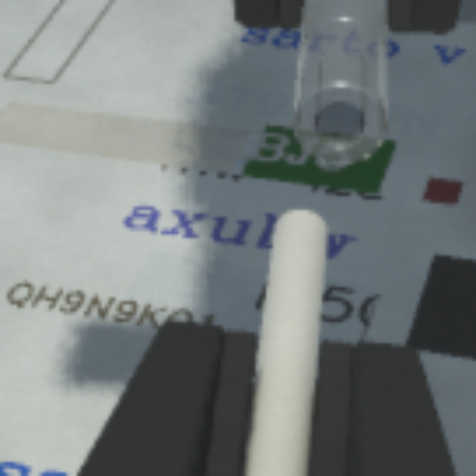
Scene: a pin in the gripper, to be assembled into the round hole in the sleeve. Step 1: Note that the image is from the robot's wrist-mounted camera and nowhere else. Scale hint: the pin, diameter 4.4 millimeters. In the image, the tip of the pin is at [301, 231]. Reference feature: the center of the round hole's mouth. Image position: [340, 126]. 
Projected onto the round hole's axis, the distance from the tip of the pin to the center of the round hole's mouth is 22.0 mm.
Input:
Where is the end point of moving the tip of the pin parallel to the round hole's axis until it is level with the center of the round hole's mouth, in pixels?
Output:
[311, 99]
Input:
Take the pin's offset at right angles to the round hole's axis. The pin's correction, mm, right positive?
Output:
3 mm
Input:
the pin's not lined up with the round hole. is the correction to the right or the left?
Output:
to the right
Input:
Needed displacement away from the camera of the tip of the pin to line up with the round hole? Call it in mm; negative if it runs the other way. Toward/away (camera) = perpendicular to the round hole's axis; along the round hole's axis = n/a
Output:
3
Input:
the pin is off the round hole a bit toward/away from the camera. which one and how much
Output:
toward, 3 mm
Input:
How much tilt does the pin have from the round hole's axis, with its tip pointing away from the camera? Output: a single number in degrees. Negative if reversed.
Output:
-1
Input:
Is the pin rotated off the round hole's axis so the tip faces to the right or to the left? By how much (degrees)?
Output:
1° right
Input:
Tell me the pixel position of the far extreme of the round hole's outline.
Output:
[338, 147]
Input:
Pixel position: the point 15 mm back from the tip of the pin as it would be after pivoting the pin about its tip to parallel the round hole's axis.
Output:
[292, 347]
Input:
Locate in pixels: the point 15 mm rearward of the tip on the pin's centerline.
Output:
[288, 351]
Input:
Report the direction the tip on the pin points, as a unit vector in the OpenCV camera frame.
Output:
[0.10, -0.65, 0.76]
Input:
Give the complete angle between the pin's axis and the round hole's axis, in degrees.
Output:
2
